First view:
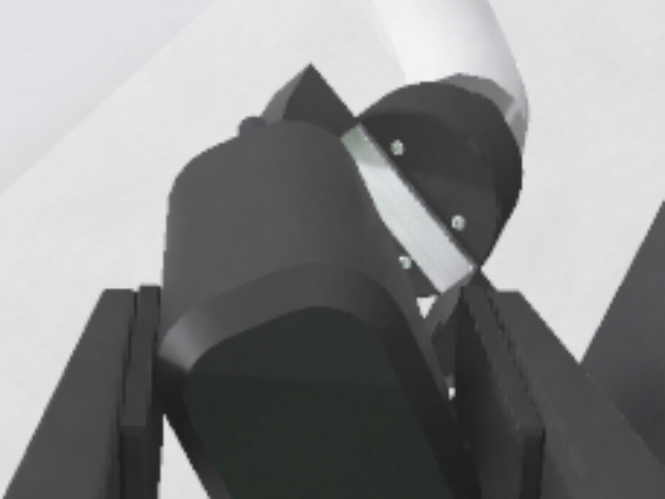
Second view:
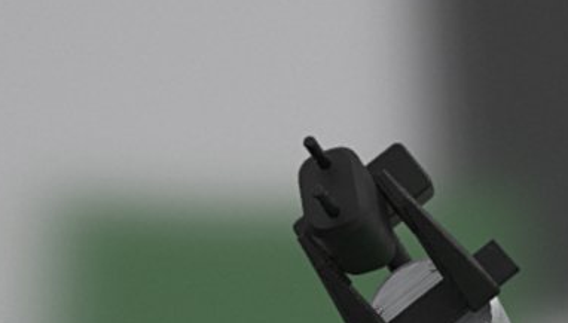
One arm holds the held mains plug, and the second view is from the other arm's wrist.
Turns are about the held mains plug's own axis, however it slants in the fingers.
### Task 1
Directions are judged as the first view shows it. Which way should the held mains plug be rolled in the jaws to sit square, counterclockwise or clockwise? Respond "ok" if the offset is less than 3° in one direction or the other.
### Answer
Clockwise
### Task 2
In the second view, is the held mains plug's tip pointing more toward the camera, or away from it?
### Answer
Toward
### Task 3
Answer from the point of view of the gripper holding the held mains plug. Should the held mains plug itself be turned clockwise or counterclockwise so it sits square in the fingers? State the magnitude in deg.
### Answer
25° clockwise
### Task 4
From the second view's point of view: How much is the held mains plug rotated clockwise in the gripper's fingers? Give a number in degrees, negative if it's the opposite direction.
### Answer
25
